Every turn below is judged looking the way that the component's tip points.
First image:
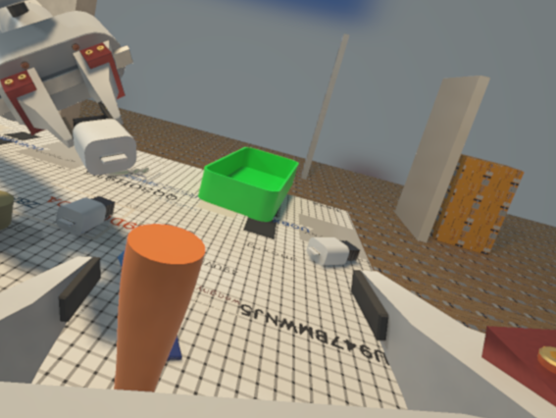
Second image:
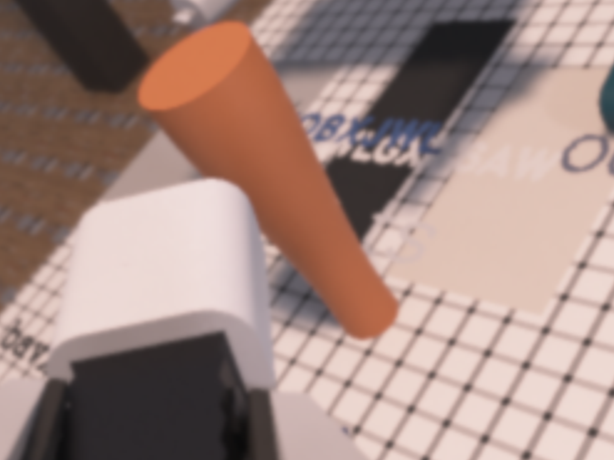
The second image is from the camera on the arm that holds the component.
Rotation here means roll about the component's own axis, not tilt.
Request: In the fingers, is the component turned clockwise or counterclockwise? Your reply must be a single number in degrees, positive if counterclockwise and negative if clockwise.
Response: 18
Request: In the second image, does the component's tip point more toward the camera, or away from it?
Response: Away
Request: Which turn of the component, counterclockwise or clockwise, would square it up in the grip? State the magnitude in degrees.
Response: 18° clockwise
